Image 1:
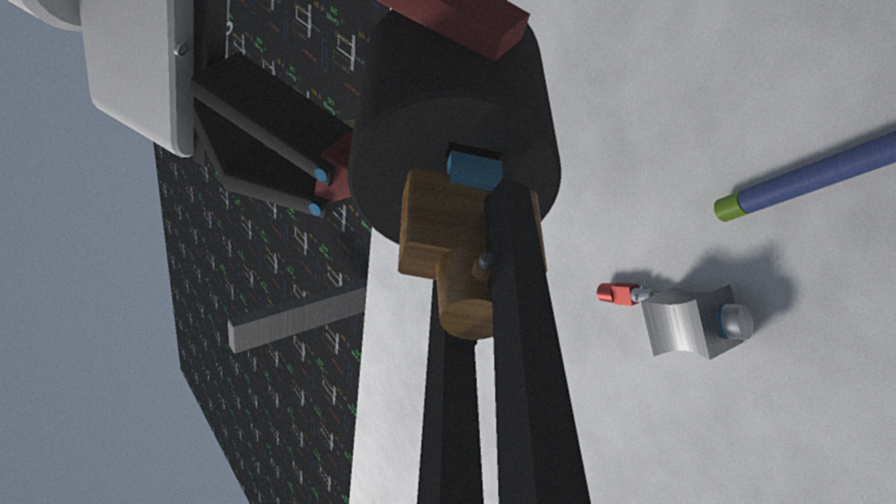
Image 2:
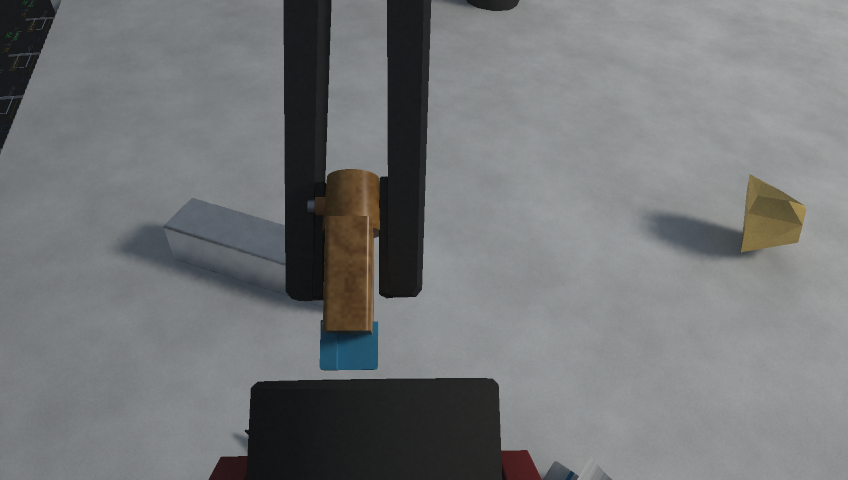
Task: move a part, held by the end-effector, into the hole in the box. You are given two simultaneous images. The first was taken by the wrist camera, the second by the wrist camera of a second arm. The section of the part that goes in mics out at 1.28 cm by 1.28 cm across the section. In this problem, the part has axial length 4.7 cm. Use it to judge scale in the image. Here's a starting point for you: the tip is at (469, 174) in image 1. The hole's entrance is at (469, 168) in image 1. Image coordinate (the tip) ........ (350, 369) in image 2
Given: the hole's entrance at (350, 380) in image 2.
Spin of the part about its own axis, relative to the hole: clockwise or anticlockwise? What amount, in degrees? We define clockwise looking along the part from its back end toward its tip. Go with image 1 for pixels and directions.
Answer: 0°
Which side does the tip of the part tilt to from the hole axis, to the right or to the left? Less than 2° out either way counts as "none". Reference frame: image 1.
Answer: none
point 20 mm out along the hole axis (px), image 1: (471, 222)
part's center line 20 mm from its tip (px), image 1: (471, 229)
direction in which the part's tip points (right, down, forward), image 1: [0.00, -0.71, 0.70]
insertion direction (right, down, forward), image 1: [0.00, -0.71, 0.70]
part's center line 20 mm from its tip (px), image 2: (351, 284)
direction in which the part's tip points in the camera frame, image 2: [0.01, 0.98, -0.22]
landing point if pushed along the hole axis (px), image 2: (350, 380)
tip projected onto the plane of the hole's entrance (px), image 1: (469, 168)
